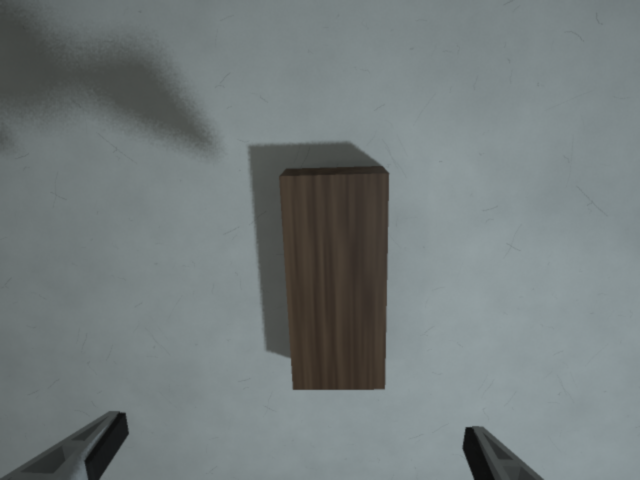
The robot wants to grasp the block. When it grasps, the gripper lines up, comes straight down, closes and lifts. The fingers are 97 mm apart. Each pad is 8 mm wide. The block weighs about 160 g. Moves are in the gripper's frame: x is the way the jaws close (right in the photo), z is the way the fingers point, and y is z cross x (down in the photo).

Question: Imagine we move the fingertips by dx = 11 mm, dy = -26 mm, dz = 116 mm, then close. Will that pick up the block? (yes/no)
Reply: no

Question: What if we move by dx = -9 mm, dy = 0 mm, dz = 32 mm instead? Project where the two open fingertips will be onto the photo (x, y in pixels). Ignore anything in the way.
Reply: (148, 357) and (412, 367)

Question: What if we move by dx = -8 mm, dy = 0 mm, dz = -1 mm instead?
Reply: (101, 423) and (437, 437)

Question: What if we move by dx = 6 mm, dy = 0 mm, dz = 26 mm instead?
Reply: (180, 368) and (456, 379)

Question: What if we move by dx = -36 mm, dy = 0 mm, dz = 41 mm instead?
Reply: (88, 342) and (335, 350)

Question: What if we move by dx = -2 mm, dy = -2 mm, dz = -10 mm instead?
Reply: (100, 444) and (467, 460)

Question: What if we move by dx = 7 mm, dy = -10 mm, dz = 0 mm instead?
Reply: (148, 394) and (494, 408)

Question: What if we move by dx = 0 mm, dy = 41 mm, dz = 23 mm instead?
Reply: (172, 464) and (430, 476)
